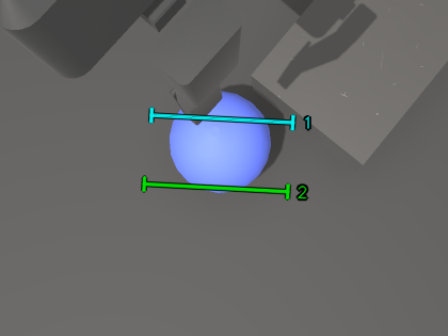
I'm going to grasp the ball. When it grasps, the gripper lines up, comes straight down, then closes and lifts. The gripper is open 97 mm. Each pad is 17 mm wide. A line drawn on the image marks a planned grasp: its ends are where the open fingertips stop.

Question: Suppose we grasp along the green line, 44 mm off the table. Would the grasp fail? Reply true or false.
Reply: true
